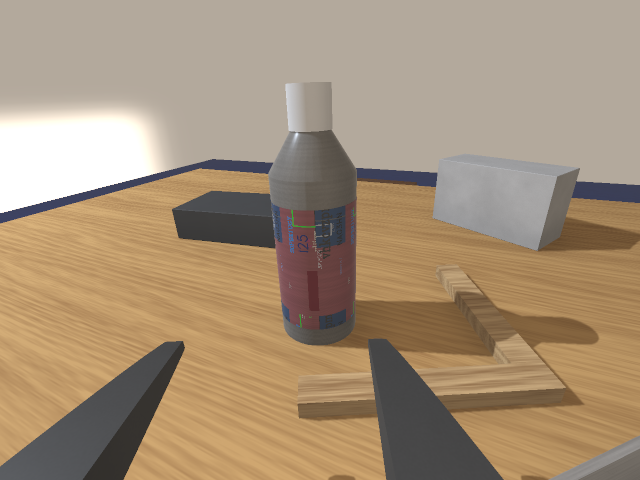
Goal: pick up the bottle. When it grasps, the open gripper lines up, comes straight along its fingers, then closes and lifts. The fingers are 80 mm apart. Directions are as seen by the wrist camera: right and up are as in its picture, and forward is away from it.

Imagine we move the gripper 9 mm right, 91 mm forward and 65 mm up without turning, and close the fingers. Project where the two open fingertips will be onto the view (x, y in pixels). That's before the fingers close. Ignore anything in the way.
(249, 212) and (361, 209)

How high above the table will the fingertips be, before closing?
95 mm

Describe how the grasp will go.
It's held firmly, and lifts cleanly.

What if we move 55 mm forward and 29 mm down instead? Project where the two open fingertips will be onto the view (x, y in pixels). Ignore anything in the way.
(222, 363) and (354, 362)

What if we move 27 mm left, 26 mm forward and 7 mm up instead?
(154, 313) and (308, 311)
